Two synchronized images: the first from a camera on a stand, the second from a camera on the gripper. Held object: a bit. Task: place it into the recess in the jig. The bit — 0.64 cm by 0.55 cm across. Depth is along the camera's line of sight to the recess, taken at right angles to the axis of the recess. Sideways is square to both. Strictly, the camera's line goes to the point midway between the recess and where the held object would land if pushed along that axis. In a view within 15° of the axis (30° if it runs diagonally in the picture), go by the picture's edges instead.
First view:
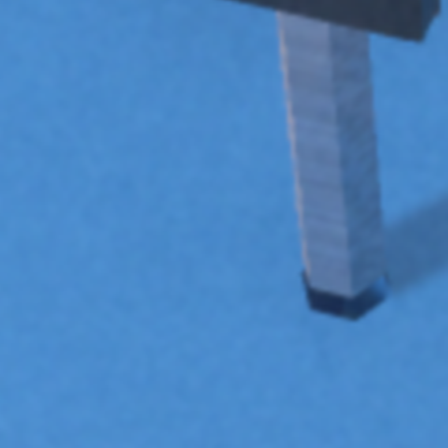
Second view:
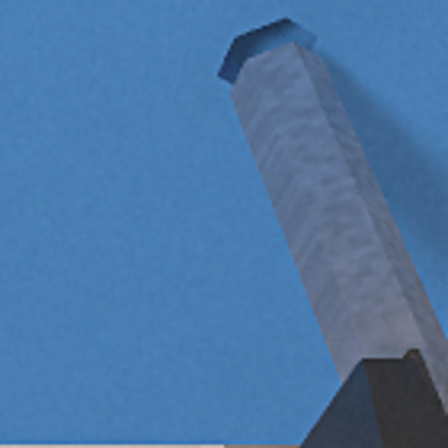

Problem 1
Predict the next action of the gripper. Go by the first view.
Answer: It's lined up and straight, so slide it straight in.
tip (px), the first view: [344, 266]
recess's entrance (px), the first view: [346, 283]
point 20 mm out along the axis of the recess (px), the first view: [330, 98]
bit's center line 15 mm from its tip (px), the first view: [331, 128]
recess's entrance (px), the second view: [266, 56]
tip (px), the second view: [274, 73]
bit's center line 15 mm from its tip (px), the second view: [334, 217]
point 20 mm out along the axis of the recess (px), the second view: [346, 250]
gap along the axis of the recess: 2 mm
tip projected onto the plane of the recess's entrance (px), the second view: [266, 56]
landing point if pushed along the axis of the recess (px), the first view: [346, 283]
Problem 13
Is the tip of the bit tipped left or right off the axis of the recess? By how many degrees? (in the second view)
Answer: 0°
